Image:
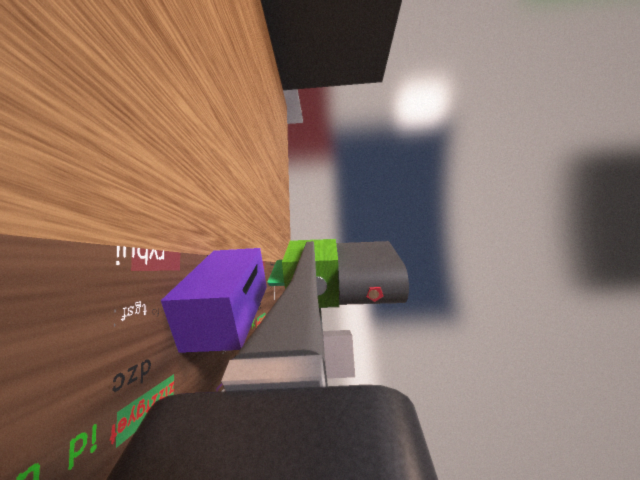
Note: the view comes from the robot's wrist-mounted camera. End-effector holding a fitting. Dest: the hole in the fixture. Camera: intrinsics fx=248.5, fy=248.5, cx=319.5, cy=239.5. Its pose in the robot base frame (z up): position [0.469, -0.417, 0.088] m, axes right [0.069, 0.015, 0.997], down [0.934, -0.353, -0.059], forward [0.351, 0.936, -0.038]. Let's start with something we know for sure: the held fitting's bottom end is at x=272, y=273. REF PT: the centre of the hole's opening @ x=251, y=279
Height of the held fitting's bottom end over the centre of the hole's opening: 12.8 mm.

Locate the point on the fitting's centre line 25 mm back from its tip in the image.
x=309, y=271
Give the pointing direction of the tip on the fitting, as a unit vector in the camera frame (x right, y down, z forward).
[-1.00, 0.04, 0.04]
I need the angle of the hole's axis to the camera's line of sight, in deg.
72
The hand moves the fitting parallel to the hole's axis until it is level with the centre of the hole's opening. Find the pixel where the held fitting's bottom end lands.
x=254, y=274
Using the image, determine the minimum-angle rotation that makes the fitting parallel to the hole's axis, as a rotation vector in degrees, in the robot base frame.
[0, -1, 0]
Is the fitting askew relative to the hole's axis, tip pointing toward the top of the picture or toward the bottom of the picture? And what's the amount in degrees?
1° up
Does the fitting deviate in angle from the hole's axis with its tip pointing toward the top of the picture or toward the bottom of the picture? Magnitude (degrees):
1° up
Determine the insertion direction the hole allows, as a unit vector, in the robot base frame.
[0.00, 0.00, -1.00]
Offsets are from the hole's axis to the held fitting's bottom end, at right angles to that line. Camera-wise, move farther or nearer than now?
Nearer
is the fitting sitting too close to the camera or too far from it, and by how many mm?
too far from the camera, 5.9 mm
